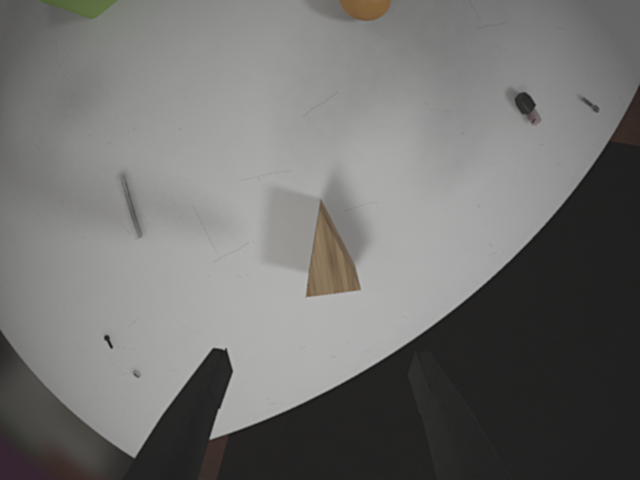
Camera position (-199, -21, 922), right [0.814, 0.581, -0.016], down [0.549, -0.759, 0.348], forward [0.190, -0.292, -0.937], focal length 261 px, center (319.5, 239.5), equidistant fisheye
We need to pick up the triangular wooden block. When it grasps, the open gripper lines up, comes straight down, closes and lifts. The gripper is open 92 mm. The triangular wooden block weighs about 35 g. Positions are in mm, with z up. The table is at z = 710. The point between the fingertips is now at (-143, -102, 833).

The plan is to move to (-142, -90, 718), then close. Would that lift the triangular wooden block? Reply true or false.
true
